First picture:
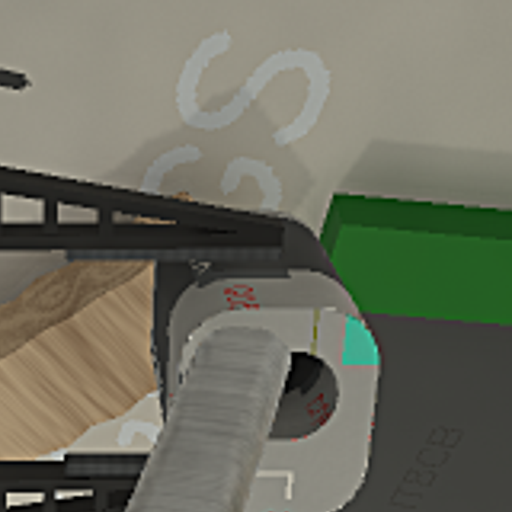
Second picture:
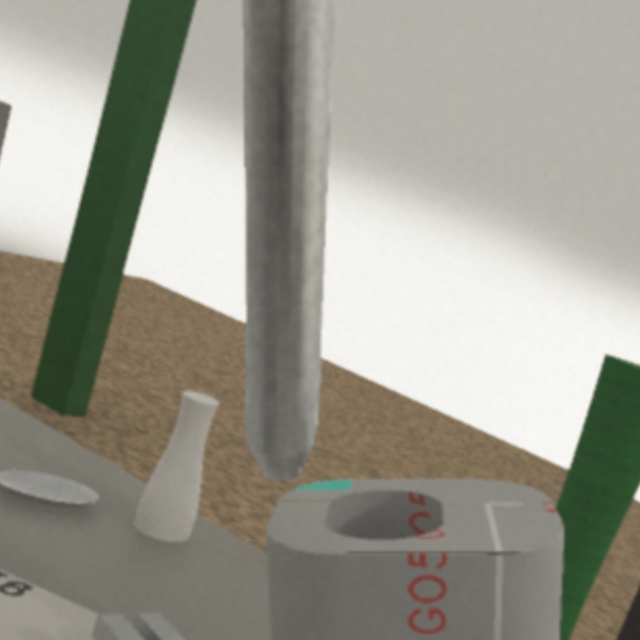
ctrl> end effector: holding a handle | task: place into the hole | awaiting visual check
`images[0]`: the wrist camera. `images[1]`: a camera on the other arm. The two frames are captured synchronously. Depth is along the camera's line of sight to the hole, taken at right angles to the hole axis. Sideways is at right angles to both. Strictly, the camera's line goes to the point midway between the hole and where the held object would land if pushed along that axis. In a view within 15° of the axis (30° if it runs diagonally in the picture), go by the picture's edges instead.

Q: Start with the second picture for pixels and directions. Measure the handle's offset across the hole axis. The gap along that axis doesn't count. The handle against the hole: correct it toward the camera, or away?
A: away
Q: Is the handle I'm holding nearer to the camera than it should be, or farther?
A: It's nearer than it should be.
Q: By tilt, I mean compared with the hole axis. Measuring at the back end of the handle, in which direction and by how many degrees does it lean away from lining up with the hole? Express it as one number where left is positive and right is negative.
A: -3.6°
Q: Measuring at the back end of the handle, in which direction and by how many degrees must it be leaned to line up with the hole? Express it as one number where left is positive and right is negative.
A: +3.6°
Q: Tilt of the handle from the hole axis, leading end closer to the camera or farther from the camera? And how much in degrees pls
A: 16.2° farther
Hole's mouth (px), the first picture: (272, 396)
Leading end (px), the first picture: (249, 341)
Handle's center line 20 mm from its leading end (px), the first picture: (219, 420)
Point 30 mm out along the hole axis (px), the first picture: (310, 503)
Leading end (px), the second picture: (283, 462)
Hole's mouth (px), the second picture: (384, 513)
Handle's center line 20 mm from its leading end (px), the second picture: (286, 262)
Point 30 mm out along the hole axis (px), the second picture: (381, 209)
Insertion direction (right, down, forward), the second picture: [0.00, 0.96, 0.27]
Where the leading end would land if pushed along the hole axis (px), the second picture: (285, 526)
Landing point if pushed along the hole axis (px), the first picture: (242, 323)
